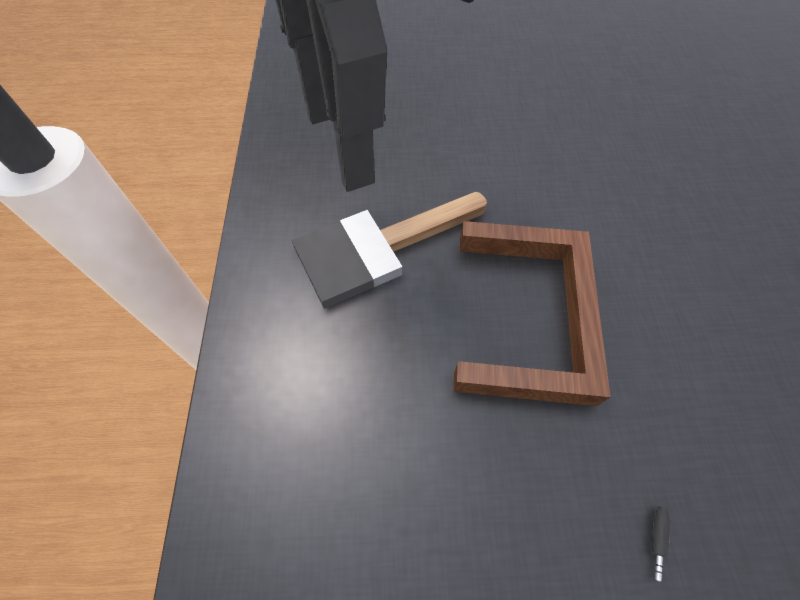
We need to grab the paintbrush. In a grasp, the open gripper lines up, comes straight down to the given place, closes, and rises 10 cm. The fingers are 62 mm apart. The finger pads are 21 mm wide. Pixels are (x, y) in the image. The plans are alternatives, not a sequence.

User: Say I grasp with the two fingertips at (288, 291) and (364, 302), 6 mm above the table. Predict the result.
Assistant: It slips out as the fingers close.

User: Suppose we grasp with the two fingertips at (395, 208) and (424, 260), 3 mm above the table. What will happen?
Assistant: It's held firmly, and lifts cleanly.

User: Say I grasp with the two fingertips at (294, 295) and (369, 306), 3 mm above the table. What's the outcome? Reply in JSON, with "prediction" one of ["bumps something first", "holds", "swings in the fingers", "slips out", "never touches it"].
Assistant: {"prediction": "slips out"}

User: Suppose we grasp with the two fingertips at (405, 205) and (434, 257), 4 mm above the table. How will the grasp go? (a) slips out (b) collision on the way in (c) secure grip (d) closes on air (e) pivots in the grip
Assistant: c

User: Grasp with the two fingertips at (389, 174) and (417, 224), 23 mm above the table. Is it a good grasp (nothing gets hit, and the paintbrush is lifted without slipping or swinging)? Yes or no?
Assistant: No

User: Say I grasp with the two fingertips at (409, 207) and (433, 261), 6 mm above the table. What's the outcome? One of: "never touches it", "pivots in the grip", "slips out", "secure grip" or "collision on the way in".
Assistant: secure grip

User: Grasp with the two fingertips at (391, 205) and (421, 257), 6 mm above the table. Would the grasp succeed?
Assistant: Yes.

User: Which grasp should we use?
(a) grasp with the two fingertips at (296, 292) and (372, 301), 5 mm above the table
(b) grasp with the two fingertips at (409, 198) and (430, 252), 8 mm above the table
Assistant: (b)

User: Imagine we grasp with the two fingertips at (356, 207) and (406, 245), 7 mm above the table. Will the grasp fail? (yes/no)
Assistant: no
